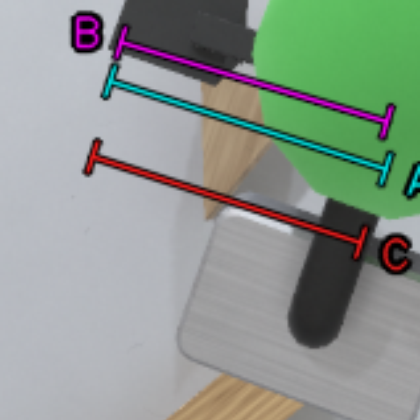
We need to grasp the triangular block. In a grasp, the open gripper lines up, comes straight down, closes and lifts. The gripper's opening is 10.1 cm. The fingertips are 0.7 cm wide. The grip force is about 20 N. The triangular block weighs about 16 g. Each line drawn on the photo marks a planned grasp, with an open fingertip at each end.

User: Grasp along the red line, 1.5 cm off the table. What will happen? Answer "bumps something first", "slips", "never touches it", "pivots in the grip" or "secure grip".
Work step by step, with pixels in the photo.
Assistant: Open fingertips: (92, 156) and (360, 242)
Way in: clear.
The fingers overlap it by 1.4 cm from their tips.
Width at the pads: 0.8 cm
Once gripped, the pads press on it about 20° from head-on.
Weight: about 16 g
Center of mass: (238, 129), 2.5 cm horizontally from the middle of where it's gripped
The pads can hold that.
Answer: secure grip
